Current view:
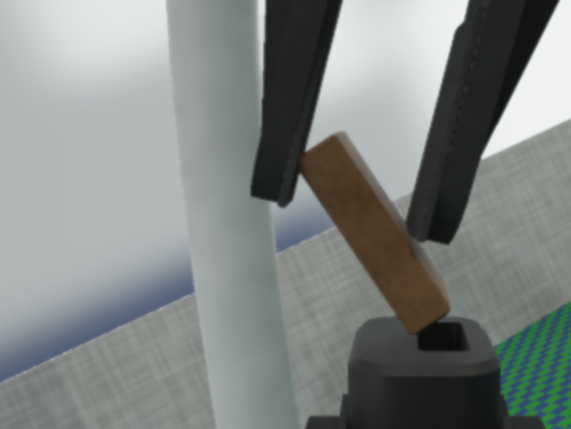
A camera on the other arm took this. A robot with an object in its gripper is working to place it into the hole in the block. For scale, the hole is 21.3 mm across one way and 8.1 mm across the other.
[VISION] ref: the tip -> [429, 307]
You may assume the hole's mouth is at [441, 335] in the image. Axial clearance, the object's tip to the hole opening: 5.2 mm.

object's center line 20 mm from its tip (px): [360, 205]
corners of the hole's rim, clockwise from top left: [415, 321], [460, 321], [471, 351], [418, 351]
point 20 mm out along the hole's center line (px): [441, 215]
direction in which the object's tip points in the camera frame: [0.55, 0.83, 0.10]
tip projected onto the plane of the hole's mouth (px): [429, 339]
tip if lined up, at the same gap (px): [441, 304]
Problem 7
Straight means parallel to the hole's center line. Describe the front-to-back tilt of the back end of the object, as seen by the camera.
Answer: Leaning toward the camera
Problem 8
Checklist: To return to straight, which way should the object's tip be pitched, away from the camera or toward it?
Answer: The tip should be pitched 6° toward the camera.
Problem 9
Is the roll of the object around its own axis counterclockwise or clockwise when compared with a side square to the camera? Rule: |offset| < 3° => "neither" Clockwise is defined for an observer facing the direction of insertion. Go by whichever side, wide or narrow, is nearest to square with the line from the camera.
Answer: clockwise
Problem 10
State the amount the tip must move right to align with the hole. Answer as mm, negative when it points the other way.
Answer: +2.0
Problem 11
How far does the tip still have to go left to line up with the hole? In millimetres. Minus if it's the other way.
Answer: -2.0
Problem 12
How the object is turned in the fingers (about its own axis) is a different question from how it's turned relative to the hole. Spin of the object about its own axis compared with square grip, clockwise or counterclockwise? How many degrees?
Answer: clockwise, 6°
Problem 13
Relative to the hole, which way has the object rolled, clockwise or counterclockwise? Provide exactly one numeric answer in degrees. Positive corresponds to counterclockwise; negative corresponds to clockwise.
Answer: -1
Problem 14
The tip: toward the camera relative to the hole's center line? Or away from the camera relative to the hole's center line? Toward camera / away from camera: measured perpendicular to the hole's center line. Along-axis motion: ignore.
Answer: toward
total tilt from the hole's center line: 34°
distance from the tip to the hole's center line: 3.4 mm
